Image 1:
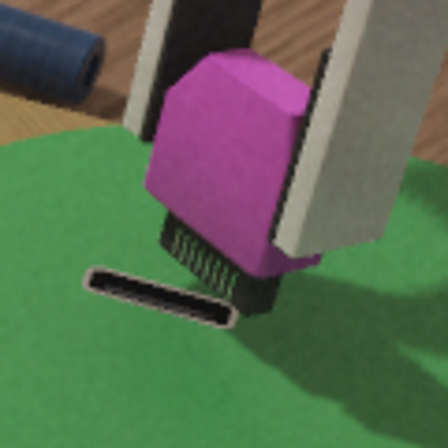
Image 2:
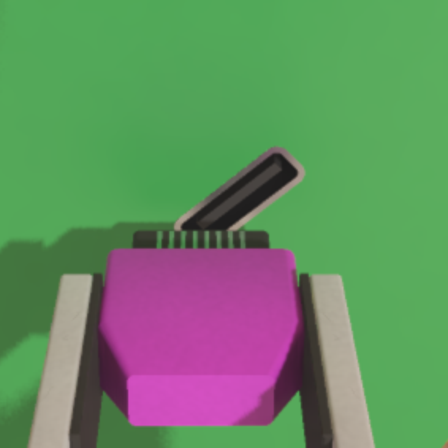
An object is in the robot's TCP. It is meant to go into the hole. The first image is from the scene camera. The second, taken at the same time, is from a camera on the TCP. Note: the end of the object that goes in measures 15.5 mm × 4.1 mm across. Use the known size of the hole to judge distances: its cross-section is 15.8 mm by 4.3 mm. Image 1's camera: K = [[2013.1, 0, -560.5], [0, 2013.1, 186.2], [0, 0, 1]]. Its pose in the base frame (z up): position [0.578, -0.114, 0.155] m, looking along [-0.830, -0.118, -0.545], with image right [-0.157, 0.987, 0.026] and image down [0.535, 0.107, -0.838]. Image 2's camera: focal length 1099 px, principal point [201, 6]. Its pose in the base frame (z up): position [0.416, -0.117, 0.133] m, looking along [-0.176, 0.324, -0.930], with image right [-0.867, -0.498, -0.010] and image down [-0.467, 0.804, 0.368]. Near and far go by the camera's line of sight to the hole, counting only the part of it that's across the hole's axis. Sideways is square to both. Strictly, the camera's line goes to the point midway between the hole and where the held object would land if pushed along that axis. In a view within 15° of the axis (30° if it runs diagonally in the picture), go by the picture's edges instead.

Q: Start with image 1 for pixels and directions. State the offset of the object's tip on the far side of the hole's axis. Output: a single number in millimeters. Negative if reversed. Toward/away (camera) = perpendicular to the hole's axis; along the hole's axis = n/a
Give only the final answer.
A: -1.1
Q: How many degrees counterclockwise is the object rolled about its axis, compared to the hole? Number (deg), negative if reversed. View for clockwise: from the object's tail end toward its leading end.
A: -42
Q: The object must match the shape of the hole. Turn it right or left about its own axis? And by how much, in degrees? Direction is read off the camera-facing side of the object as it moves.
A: Right, 42°
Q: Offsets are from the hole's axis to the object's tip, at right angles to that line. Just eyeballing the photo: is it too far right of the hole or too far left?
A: It's too far right.
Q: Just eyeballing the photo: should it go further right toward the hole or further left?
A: It should go further left.
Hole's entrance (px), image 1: [159, 297]
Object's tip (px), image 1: [213, 277]
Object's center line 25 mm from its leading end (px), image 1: [268, 84]
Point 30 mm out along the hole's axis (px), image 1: [220, 71]
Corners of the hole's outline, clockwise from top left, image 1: [94, 268], [232, 307], [226, 327], [86, 287]
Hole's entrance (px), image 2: [238, 200]
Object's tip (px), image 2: [201, 244]
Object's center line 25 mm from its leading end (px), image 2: [201, 397]
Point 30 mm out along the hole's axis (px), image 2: [245, 372]
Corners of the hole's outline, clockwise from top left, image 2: [177, 226], [277, 149], [301, 173], [201, 249]
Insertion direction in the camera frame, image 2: [0.01, -0.37, 0.93]
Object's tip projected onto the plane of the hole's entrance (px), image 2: [201, 219]
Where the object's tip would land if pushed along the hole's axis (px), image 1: [202, 314]
